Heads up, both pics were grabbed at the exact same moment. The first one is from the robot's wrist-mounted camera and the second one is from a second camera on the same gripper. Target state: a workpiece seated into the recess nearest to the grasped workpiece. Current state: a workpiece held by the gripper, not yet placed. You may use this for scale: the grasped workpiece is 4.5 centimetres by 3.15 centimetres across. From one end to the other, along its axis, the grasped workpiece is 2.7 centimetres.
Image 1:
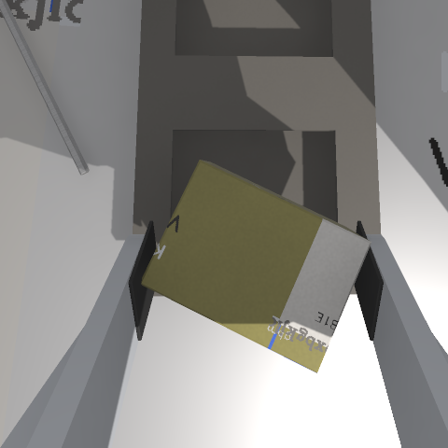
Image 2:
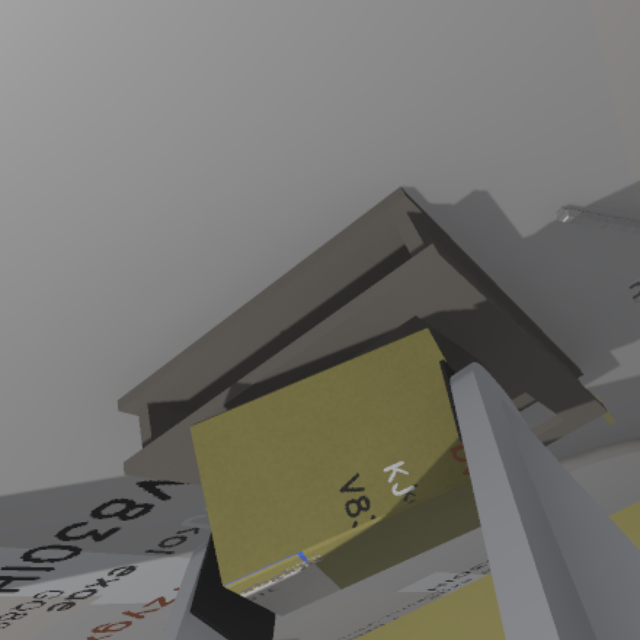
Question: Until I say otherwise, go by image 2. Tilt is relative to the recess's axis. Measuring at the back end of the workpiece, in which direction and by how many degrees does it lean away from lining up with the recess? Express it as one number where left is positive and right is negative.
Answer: -2°

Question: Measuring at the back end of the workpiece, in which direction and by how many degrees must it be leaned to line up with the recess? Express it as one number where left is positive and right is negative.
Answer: +2°

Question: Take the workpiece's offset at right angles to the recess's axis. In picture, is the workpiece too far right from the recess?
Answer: No

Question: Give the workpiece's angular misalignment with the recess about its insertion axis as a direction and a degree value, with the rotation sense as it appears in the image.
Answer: clockwise 25 deg

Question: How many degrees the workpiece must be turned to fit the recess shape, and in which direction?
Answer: 25° counterclockwise

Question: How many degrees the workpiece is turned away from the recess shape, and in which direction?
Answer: 25° clockwise

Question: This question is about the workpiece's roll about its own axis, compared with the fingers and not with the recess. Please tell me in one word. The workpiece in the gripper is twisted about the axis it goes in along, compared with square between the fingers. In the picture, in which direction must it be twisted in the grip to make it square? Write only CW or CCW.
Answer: CCW

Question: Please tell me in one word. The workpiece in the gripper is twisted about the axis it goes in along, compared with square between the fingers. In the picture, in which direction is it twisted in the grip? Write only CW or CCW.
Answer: CW

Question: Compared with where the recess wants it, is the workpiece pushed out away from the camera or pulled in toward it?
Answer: Pulled in

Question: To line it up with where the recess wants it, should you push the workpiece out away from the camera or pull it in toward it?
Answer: Push out

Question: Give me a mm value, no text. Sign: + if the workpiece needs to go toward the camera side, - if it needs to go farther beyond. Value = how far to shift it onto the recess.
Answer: -13
